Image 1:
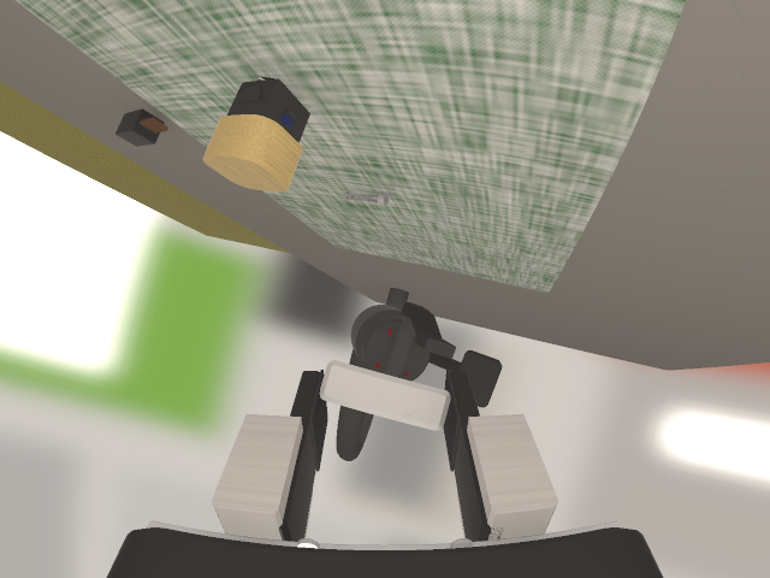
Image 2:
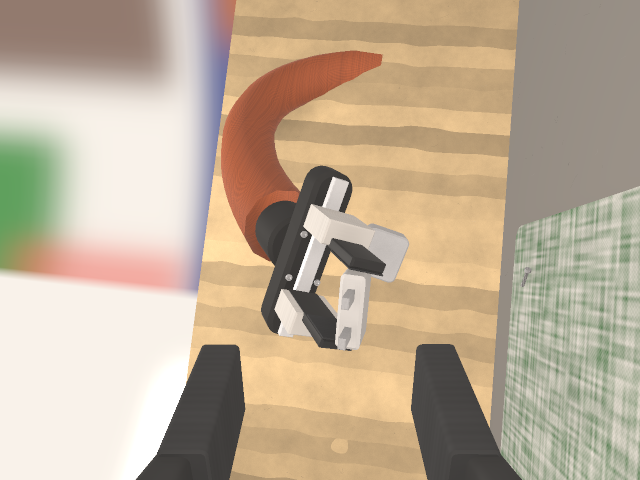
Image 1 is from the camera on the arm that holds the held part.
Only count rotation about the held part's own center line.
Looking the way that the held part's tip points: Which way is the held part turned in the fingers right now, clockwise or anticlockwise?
Clockwise
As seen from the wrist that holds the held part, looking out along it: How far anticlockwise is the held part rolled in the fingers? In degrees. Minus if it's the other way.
-15
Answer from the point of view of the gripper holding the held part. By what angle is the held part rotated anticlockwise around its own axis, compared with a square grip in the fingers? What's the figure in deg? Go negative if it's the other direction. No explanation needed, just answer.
-15
